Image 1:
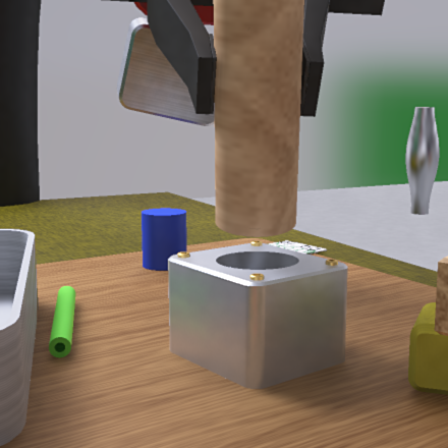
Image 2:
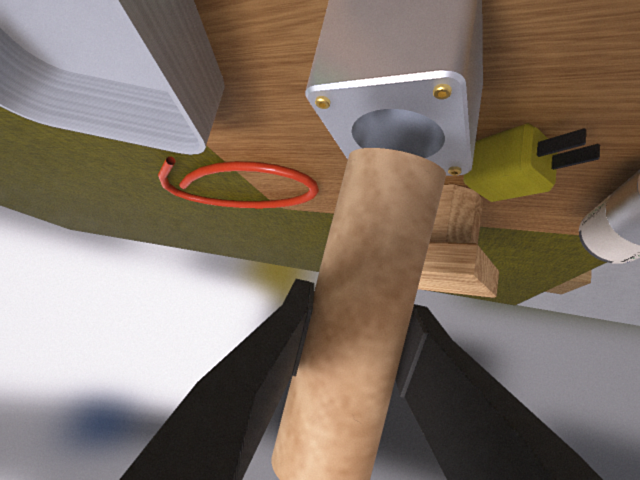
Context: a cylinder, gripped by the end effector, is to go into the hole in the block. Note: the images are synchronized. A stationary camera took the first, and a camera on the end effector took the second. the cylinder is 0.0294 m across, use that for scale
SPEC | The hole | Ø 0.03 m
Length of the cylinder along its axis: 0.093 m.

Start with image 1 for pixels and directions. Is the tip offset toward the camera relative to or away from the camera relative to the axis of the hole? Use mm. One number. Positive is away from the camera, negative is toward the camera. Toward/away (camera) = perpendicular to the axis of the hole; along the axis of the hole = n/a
5.7

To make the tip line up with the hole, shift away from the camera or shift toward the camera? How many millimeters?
5.7 mm toward

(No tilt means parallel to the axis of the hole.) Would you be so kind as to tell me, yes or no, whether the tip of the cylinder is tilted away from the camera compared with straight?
Yes

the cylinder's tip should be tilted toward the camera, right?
yes

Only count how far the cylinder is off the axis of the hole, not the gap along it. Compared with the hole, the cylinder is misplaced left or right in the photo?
Left

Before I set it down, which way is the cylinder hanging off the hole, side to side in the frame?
Left
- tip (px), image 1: (255, 221)
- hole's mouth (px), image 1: (257, 260)
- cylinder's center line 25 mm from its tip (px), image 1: (256, 155)
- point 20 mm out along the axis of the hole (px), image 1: (257, 204)
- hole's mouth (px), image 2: (396, 137)
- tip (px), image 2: (396, 166)
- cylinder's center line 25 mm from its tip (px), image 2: (375, 247)
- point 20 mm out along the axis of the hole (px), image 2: (386, 194)
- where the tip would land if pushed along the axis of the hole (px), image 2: (403, 128)
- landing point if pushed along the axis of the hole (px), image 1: (255, 256)

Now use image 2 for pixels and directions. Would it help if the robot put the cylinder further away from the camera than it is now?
Yes

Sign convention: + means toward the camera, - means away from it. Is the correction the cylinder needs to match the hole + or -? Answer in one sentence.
The correction is -.

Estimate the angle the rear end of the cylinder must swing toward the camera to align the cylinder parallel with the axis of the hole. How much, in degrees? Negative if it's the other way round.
11
